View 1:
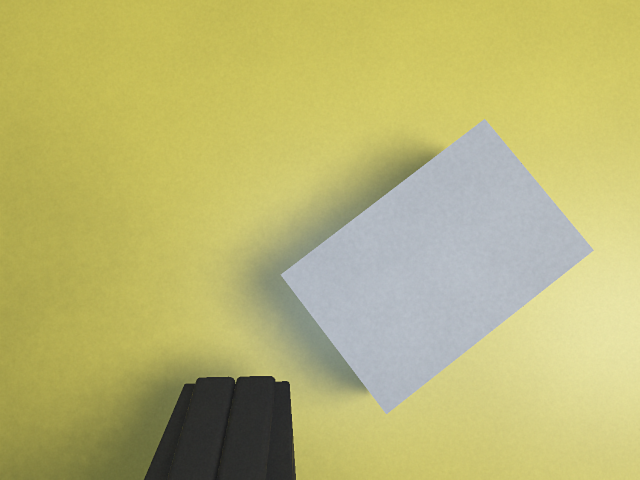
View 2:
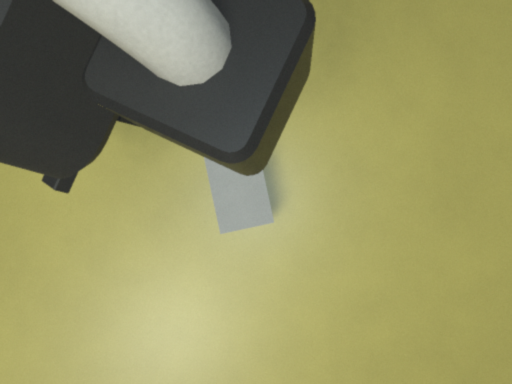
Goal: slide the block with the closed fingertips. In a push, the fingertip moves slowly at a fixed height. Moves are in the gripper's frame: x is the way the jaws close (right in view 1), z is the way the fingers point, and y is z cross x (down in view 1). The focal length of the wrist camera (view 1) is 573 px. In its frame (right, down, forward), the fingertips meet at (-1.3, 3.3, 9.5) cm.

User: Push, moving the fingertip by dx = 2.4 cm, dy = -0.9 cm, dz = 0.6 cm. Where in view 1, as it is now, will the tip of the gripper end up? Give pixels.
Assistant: (385, 366)

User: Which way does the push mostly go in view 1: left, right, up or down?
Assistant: right

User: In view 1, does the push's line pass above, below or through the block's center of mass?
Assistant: Below it

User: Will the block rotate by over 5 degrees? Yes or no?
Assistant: Yes

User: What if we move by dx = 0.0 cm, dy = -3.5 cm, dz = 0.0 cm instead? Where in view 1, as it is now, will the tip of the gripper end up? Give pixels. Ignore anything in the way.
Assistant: (221, 251)
